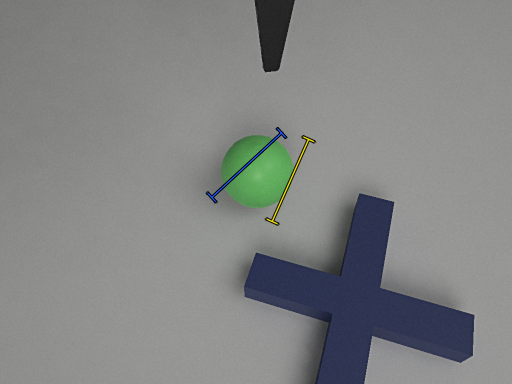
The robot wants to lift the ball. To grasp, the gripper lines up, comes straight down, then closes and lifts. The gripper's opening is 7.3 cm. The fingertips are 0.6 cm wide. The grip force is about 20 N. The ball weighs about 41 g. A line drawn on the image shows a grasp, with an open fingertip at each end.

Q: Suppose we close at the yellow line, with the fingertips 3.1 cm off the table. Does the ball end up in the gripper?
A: No
